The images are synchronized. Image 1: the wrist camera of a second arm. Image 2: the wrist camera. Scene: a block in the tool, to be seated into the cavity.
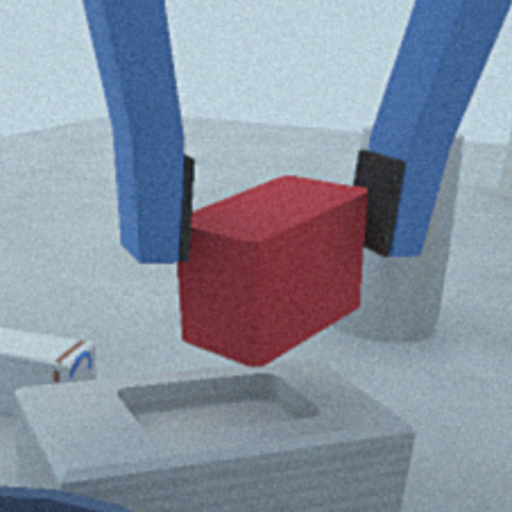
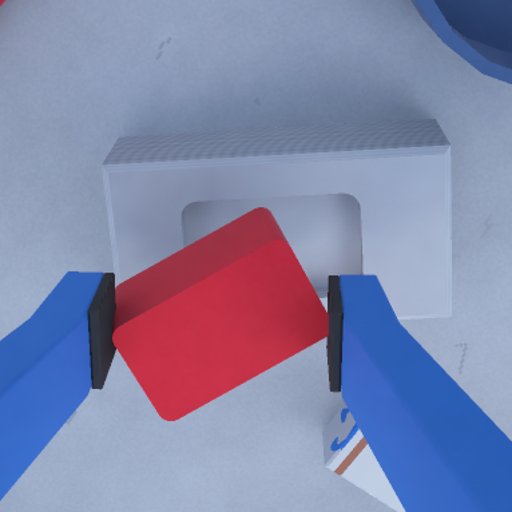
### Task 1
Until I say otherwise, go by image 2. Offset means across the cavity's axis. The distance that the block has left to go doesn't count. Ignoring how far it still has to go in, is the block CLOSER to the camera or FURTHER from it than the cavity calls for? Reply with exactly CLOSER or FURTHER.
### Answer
FURTHER

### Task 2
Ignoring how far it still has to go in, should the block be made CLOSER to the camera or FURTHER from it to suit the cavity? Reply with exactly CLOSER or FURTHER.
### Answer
CLOSER

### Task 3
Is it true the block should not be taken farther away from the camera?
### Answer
Yes

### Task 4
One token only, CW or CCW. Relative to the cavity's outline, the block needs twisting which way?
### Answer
CW

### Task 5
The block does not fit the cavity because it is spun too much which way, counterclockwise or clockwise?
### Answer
counterclockwise

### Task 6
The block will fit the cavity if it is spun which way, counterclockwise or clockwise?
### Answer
clockwise

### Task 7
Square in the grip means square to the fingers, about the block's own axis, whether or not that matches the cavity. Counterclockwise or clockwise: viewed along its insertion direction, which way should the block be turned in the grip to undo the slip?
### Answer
It should be turned clockwise in the grip.

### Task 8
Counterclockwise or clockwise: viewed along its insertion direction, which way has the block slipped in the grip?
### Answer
It has slipped counterclockwise in the grip.

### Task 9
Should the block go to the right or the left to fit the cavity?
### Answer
It should go to the right.

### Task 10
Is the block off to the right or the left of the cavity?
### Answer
It's off to the left.

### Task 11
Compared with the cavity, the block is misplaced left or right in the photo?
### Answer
Left

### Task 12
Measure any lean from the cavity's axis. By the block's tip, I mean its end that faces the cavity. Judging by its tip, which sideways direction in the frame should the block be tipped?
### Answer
Right

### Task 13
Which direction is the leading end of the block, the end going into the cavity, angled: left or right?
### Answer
left

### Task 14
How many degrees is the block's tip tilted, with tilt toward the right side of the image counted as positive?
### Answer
-8°

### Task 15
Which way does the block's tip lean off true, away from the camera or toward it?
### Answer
Away

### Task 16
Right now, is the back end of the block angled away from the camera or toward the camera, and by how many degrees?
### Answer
Toward the camera, 5 degrees
